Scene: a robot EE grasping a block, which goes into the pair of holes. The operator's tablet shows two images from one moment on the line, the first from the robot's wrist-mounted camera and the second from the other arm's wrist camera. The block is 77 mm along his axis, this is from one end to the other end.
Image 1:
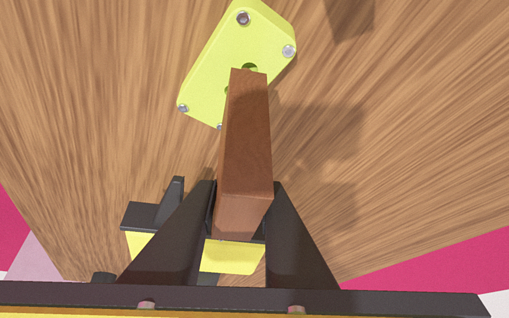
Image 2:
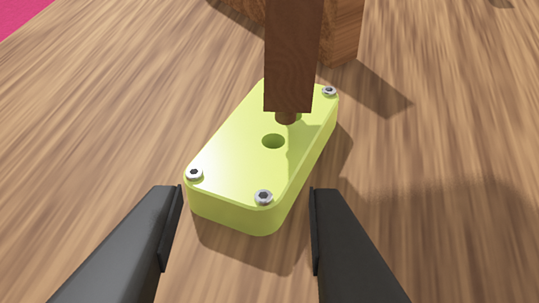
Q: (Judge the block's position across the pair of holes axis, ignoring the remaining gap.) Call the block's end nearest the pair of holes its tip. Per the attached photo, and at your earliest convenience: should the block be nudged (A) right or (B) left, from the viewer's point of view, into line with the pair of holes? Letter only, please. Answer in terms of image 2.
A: B
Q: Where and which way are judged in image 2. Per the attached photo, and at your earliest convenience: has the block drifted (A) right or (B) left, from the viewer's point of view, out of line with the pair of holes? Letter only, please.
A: A
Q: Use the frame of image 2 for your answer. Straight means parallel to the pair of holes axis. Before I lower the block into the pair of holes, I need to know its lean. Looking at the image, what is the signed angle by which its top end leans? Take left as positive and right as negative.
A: -2°
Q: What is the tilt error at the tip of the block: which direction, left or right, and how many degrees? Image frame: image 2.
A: Left, 2°
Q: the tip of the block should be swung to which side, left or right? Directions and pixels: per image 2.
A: right
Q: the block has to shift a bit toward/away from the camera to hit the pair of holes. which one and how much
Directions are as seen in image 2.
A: toward, 2.7 mm
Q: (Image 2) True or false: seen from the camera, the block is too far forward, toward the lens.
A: False
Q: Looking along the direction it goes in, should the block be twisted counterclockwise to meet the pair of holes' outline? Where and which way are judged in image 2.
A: No.
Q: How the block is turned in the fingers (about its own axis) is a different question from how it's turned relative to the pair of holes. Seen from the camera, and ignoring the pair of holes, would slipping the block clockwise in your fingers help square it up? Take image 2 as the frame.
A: No
